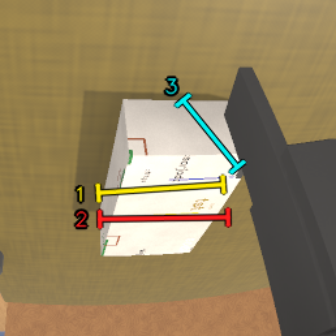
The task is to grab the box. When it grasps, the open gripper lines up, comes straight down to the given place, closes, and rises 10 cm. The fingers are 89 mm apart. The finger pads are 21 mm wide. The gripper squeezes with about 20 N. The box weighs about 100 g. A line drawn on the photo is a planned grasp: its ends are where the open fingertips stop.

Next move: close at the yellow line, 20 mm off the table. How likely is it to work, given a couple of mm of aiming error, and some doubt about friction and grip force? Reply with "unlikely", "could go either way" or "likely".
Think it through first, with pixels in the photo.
Open fingertips: [98, 192] and [223, 184]
Way in: clear.
The fingers overlap it by 21 mm from their tips.
Width at the pads: 74 mm
Once gripped, the pads press on it about 5° from head-on.
Weight: about 100 g
Center of mass: [163, 190], 1 mm horizontally from the middle of where it's gripped
The pads can hold that.
Answer: likely
